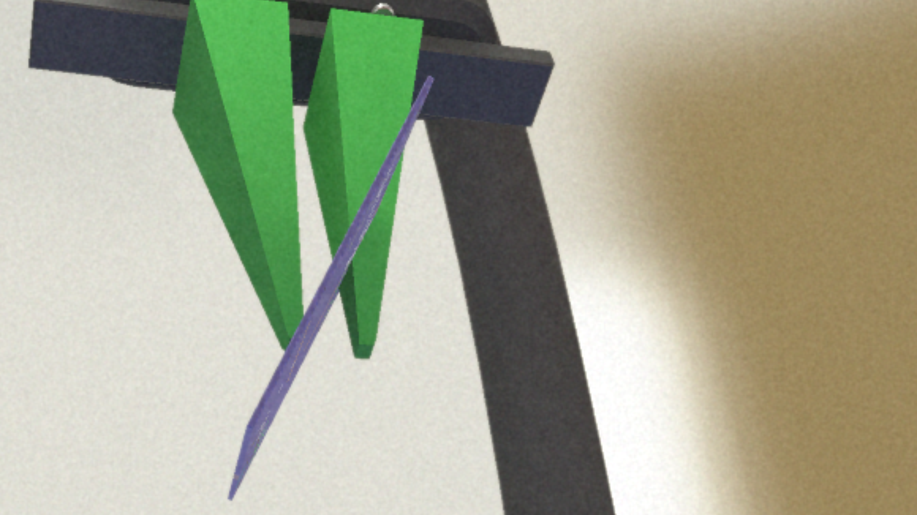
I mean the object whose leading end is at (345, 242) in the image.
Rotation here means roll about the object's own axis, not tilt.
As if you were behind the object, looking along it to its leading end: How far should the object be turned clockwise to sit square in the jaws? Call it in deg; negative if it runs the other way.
24.4

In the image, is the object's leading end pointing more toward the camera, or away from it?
Toward
